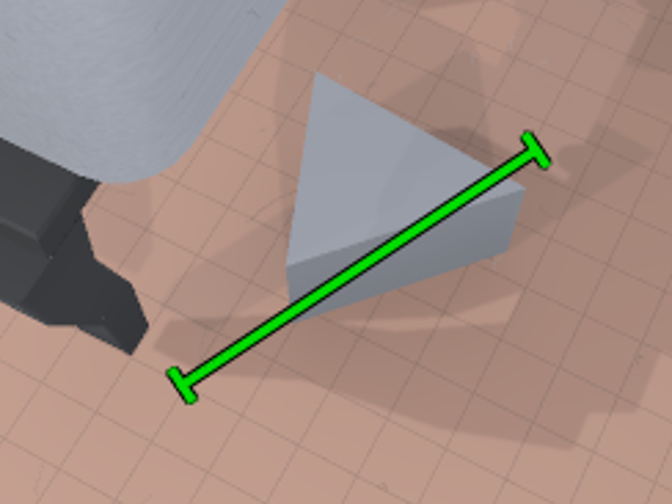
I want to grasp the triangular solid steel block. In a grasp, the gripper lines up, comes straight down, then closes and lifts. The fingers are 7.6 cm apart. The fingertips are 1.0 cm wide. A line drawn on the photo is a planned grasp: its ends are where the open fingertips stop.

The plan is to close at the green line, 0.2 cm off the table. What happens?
It's held firmly, and lifts cleanly.
